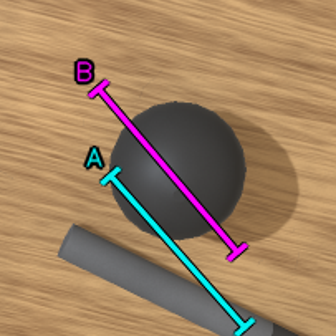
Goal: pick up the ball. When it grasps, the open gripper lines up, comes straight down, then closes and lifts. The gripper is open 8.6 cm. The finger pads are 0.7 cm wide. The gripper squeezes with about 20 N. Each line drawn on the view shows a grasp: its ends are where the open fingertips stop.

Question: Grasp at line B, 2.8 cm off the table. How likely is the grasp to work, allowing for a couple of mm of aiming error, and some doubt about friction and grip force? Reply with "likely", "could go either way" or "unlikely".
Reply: likely
